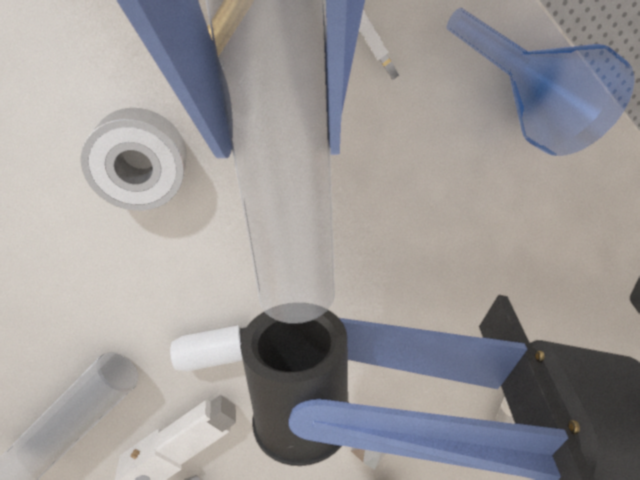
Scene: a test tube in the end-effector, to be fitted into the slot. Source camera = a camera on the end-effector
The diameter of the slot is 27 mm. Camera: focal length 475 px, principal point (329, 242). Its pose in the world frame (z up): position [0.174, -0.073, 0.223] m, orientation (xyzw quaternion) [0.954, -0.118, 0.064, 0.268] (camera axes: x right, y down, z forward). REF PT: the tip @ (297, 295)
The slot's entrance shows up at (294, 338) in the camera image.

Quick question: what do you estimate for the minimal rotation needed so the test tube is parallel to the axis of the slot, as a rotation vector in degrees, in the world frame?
[-4, 1, -1]

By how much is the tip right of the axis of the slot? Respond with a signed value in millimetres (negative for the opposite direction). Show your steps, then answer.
Tip at (297, 295), slot at (294, 338)
Gap along the axis ≈ 20.0 mm
Pushed straight in, it lands at (301, 337)
Its miss has a component of 7.2 px right
Scale that way ≈ 2.77 px/mm
Offset = 7.2 / 2.77 = 2.6 mm
=> 2.6

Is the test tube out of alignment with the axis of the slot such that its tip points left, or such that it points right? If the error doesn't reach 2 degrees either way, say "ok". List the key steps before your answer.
Tip at (297, 295)
50 mm back along its center line: (283, 167)
If it were straight, that would be at (284, 161)
The difference has a component of 1.7 px left
At about 3.64 px/mm, that's 1.7 / 3.64 = 0.5 mm
Its back end leans asin(0.5 / 50) = 1° that way, so its tip points right
=> ok

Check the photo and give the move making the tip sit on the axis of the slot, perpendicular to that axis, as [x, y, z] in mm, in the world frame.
[-2.6, 0.4, 0.2]

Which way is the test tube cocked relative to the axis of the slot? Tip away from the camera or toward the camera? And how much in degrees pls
Away, 4 degrees

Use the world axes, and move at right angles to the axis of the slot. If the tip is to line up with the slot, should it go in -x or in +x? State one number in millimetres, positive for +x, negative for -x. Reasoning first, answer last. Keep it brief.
Move right ≈ -2.6 mm, along [0.99, -0.15, 0.06]
Move away from the camera ≈ -0.4 mm, along [0.07, 0.07, -0.99]
x: -2.6 × 0.99 + -0.4 × 0.07 = -2.6 mm
=> -2.6

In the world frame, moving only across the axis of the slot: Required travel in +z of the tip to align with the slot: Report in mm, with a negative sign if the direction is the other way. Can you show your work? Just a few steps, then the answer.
Move right ≈ -2.6 mm, along [0.99, -0.15, 0.06]
Move away from the camera ≈ -0.4 mm, along [0.07, 0.07, -0.99]
z: -2.6 × 0.06 + -0.4 × -0.99 = 0.2 mm
=> 0.2

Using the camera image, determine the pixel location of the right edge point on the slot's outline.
(330, 334)

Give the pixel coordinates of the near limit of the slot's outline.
(296, 367)

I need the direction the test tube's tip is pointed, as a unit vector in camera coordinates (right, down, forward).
[0.03, 0.77, 0.63]
